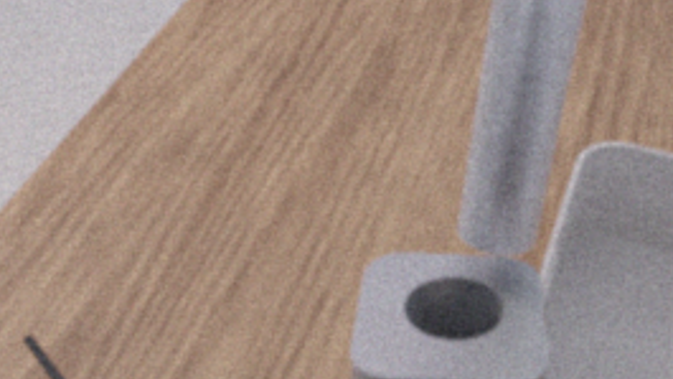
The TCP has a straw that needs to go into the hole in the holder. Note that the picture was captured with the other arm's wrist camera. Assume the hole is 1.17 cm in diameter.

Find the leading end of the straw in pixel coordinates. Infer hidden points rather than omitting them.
[496, 233]
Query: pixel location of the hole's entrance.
[454, 307]
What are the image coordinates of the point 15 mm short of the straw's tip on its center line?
[516, 122]
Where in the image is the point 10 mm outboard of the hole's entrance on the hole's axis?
[457, 236]
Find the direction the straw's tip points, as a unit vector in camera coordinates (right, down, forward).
[-0.13, 0.83, 0.54]
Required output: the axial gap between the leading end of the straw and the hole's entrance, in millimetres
3.8
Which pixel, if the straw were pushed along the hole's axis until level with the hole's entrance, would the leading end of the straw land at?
[494, 258]
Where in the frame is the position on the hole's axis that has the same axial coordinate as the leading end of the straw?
[455, 281]
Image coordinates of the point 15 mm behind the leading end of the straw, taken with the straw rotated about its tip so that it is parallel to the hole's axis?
[504, 123]
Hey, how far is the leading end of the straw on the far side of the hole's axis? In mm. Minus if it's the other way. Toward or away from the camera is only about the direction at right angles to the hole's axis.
10.1
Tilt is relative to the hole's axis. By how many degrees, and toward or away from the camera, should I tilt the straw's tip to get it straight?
2 degrees, away from the camera.
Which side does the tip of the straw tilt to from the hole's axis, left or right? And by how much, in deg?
5 deg left
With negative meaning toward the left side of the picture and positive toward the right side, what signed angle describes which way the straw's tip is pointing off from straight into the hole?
-5°
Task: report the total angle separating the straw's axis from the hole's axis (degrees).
6
